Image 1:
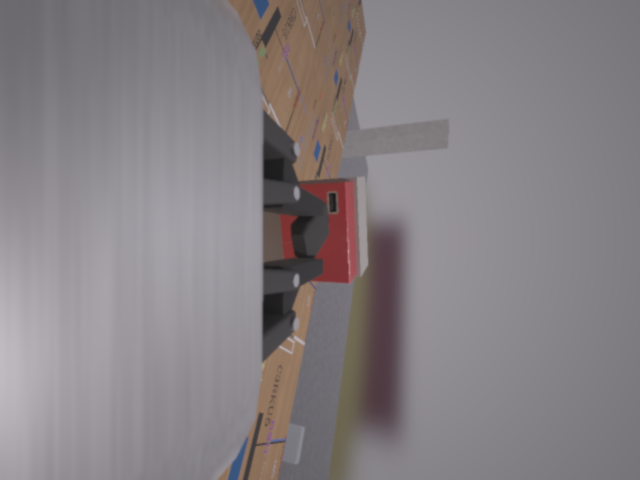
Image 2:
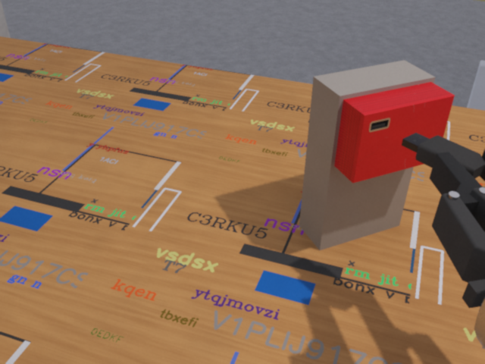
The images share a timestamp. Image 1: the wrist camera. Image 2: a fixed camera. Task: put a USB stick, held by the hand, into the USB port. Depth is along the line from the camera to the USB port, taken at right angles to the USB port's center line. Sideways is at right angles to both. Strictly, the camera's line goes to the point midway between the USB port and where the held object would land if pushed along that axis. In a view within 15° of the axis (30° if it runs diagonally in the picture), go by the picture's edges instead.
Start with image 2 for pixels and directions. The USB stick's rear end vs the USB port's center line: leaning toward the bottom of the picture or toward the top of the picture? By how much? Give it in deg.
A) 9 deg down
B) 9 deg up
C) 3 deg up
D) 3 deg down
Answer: B

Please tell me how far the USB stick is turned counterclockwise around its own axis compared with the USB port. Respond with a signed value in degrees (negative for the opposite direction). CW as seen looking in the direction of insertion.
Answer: 0

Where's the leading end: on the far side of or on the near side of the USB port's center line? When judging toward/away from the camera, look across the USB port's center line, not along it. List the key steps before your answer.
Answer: Image 2: leading end at (408, 138), USB port at (379, 125)
Image 1: leading end at (324, 212), USB port at (332, 202)
Let g be the gap along the axis, d the offset away from image 2's camera, and s the offset downward in image 2
s ≈ -3.3 mm
In image 2 it looks 17.5 mm out along the axis: 0.74 g + 0.67 d = 17.5
In image 1 it looks 3.8 mm across the axis (down is positive): 0.6 d - 0.8 s = 3.8
Solving: g = 21.9 mm, d = 1.9 mm
Answer: far side

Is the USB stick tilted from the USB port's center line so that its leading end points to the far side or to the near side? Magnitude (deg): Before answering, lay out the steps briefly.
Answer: Leading end at (408, 138)
30 mm back along its center line: (455, 160)
If it were straight, that would be at (445, 165)
The difference has a component of 5.6 px to the far side
At about 1.11 px/mm, that's 5.6 / 1.11 = 5.0 mm
Its rear end leans asin(5.0 / 30) = 10° that way, so its leading end points to the near side
Answer: 10 deg to the near side
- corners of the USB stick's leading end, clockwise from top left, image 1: (319, 202), (327, 202), (329, 221), (322, 221)
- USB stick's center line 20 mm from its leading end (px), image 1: (314, 225)
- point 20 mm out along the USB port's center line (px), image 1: (322, 205)
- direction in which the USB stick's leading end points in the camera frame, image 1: [0.28, -0.43, 0.86]
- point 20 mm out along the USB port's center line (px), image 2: (400, 140)
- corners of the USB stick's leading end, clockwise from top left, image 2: (402, 138), (415, 132), (414, 139), (401, 145)
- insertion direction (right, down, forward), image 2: [-0.40, -0.53, 0.75]
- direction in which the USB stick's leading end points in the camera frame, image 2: [-0.61, -0.44, 0.66]
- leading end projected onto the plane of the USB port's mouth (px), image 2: (384, 121)
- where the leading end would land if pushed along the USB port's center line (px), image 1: (335, 208)
